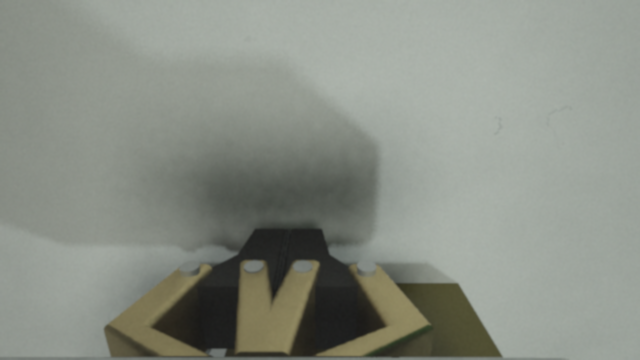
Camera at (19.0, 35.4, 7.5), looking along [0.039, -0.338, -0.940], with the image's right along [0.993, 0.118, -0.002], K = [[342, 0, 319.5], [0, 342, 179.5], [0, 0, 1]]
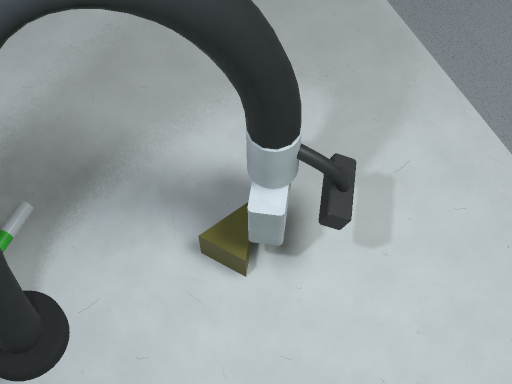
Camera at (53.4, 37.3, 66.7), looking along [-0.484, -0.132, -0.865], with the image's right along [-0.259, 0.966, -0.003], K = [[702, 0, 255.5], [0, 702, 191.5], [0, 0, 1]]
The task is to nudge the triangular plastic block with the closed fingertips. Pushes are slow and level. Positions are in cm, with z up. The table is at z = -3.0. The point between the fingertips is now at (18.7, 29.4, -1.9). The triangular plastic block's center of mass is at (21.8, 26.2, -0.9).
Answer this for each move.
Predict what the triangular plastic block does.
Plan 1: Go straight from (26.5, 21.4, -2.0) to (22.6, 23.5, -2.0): It slides, and turns clockwise by about 40° (seen from above).
